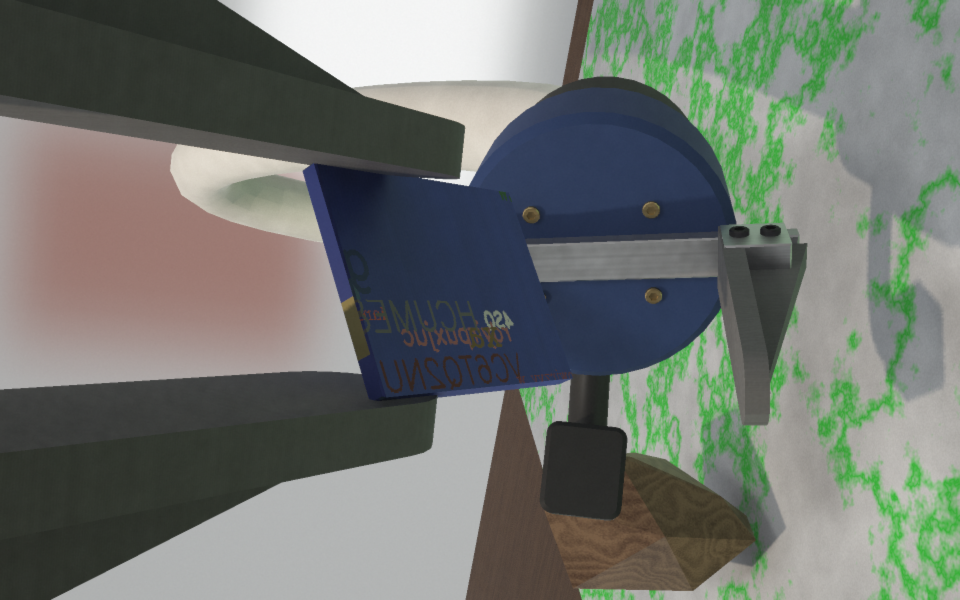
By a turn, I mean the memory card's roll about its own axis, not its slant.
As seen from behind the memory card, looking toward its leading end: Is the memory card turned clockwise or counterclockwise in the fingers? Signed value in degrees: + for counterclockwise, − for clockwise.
30

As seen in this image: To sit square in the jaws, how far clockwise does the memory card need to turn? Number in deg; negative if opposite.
30
